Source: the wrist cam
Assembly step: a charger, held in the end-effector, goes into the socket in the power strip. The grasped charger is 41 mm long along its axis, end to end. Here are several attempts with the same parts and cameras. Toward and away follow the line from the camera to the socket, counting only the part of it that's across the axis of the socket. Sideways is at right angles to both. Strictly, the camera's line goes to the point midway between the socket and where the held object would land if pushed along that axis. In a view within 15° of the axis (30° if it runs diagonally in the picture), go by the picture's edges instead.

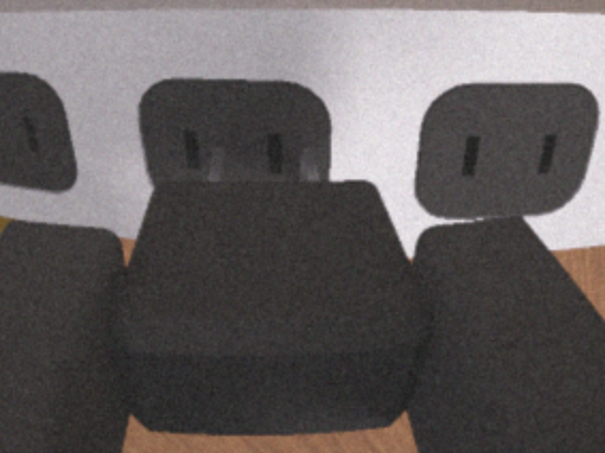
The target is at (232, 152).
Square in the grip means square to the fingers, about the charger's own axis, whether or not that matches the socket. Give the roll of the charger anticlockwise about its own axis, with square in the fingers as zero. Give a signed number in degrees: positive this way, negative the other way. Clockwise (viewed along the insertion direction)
0.0

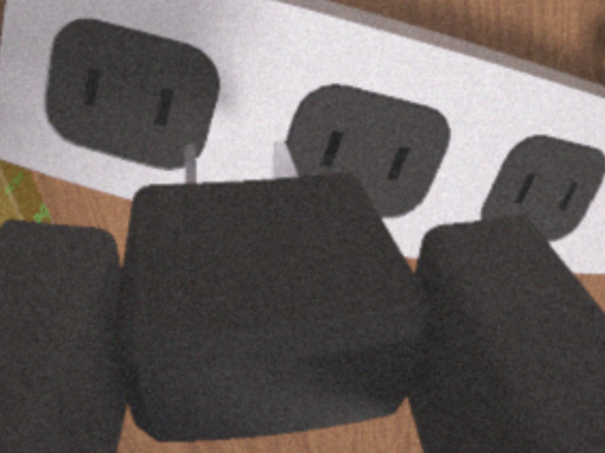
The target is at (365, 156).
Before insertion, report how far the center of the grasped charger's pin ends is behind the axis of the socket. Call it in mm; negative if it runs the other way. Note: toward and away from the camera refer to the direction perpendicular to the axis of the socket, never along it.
-10.7
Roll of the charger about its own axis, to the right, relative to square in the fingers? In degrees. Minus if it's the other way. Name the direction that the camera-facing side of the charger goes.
+0.1

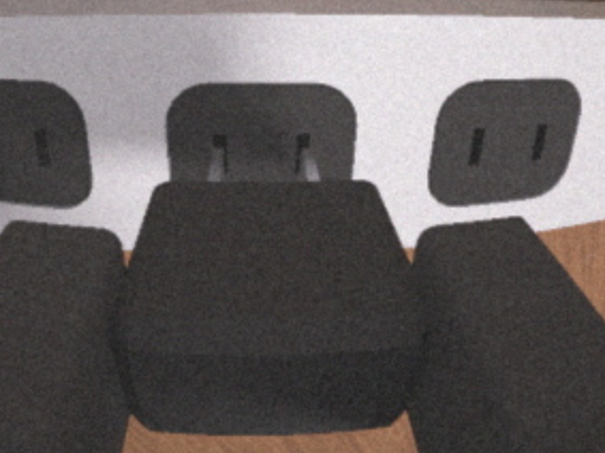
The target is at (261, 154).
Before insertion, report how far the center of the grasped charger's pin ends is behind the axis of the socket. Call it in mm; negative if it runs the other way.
0.0
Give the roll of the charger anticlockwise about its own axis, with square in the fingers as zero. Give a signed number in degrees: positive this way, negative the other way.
0.0

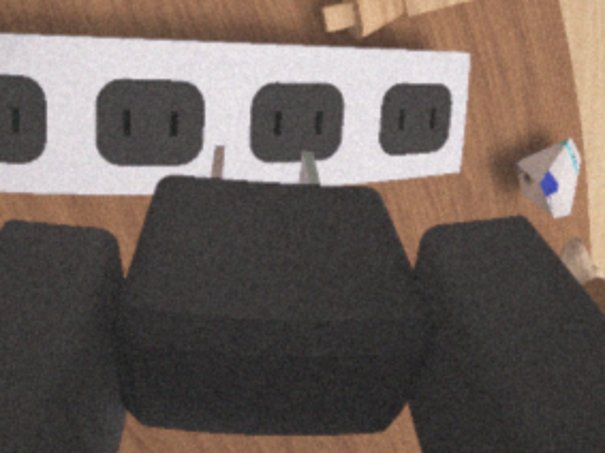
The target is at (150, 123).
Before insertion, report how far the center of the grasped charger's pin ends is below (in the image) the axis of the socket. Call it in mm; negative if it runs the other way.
-4.8
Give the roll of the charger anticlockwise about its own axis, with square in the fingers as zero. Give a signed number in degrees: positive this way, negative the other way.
-4.8

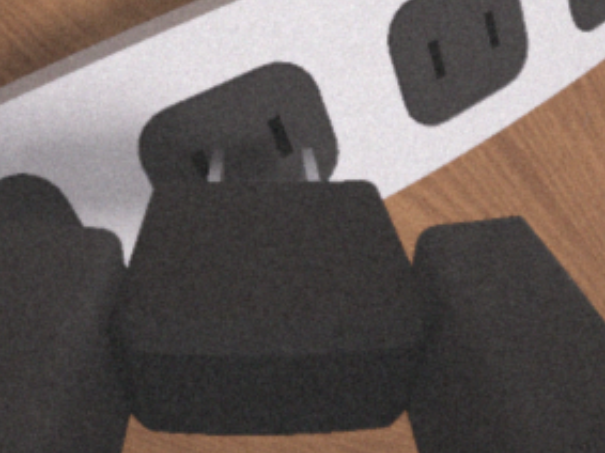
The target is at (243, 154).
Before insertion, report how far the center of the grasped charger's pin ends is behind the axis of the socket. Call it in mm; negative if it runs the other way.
+1.7
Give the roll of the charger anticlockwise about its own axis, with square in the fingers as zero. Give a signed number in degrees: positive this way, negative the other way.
0.0
